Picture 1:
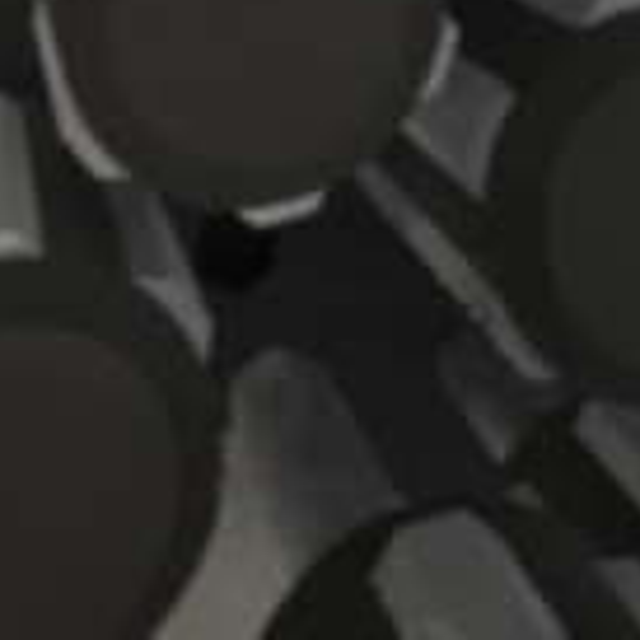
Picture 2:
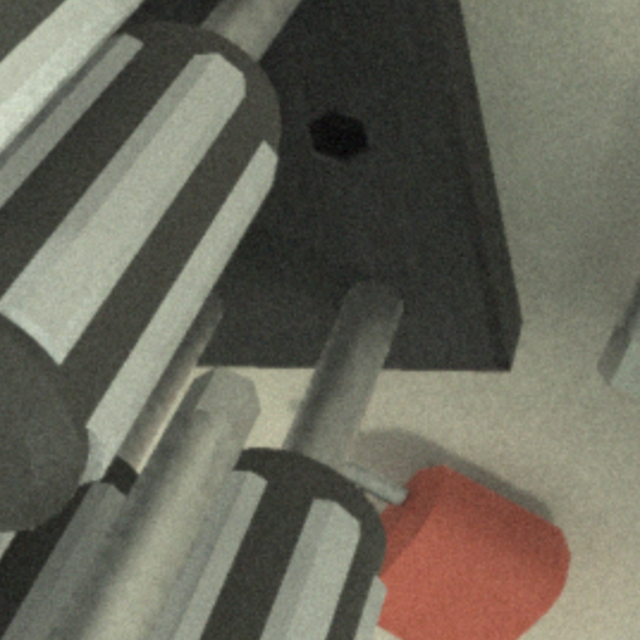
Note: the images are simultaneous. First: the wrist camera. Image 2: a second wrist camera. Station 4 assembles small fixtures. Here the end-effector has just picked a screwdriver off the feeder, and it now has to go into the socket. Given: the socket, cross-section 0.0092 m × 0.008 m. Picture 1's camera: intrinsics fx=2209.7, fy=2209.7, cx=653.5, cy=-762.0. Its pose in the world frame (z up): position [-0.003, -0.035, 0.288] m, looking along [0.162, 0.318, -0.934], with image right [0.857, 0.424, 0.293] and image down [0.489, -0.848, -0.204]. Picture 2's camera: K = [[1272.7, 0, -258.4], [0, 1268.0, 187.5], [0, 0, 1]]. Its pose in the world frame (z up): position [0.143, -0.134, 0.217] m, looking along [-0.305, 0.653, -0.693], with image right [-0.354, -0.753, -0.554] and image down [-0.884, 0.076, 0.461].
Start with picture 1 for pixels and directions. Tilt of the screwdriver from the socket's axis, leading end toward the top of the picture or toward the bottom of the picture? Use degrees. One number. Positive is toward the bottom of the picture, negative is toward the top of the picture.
0
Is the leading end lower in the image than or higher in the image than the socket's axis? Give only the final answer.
higher
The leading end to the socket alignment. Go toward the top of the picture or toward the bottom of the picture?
down
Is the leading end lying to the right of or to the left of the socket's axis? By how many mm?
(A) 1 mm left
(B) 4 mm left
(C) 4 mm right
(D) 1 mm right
B
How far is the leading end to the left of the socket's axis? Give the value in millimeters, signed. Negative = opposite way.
4
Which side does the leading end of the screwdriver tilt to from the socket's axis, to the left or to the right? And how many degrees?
0°
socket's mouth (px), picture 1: (237, 248)
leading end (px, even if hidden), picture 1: (275, 397)
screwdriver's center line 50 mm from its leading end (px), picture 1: (384, 616)
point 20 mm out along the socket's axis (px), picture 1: (259, 291)
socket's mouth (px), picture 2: (336, 138)
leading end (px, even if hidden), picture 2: (228, 391)
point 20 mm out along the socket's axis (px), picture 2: (305, 195)
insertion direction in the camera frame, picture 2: [0.55, -0.46, 0.69]
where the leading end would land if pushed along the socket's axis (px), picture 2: (343, 164)
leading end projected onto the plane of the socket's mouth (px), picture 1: (199, 233)
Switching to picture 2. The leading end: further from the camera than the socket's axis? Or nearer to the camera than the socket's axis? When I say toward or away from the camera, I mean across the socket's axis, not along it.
further
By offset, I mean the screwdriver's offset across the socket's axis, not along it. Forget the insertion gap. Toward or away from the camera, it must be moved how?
Toward the camera
